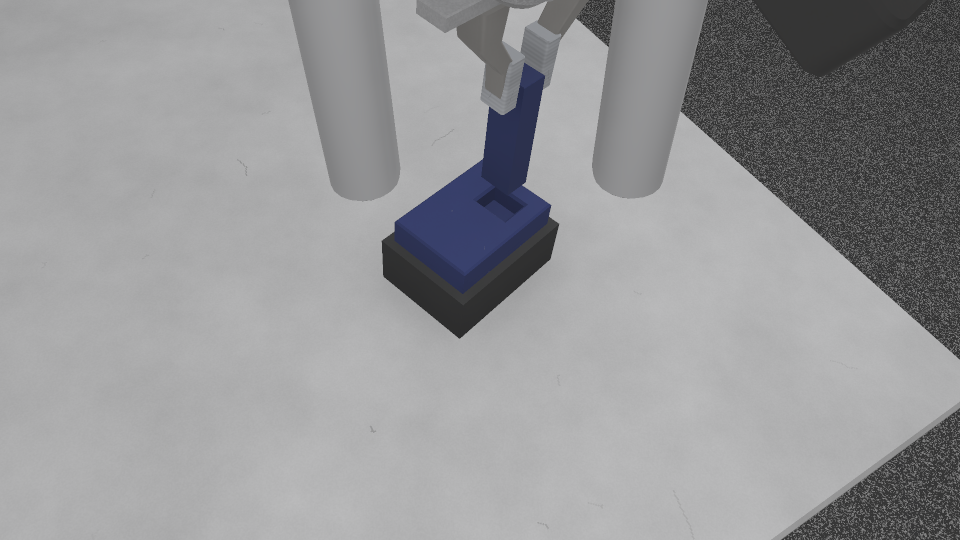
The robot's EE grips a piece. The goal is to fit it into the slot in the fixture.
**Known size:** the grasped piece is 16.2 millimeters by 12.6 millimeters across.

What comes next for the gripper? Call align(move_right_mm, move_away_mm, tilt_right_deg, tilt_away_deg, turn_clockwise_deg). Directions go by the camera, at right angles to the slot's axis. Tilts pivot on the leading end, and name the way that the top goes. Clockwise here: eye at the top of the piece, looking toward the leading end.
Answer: align(0.1, -3.5, 0, 0, -1)

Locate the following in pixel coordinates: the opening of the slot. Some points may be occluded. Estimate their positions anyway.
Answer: (500, 202)

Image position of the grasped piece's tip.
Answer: (503, 179)

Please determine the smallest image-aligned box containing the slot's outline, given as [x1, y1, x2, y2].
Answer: [476, 184, 524, 220]

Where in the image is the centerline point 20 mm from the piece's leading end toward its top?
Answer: (508, 146)

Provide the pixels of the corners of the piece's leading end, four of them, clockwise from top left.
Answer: (481, 177), (499, 164), (525, 182), (507, 196)

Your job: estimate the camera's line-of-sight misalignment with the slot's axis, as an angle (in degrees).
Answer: 44

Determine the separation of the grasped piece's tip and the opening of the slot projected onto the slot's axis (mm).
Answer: 11.0

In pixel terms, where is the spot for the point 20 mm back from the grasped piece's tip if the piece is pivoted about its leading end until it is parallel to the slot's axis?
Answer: (508, 146)

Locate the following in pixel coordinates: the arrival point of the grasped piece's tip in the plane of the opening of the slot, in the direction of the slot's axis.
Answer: (500, 196)

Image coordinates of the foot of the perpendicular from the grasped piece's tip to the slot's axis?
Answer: (502, 185)
